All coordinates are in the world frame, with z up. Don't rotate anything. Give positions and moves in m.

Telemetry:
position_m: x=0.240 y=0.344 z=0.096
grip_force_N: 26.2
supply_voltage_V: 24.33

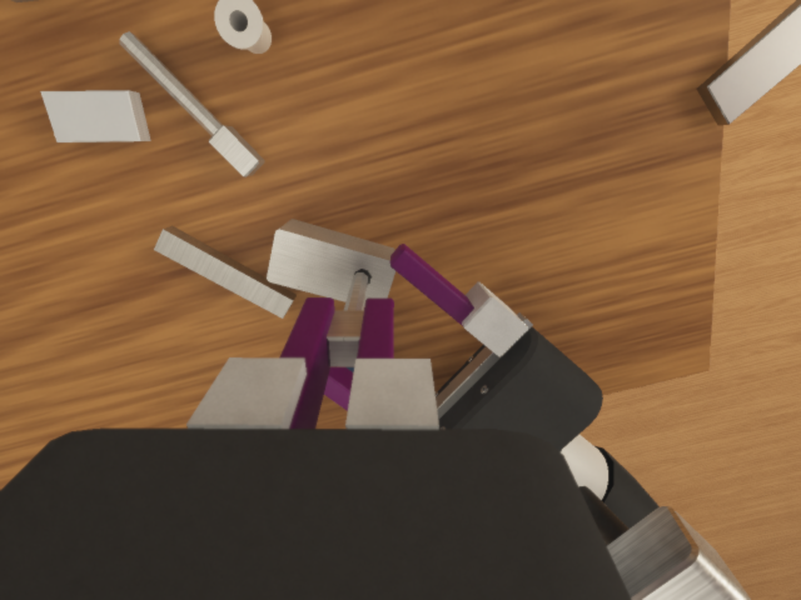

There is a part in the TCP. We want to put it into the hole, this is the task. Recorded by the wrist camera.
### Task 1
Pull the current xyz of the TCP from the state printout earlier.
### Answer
x=0.240 y=0.344 z=0.096
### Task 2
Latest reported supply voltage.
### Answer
24.33 V
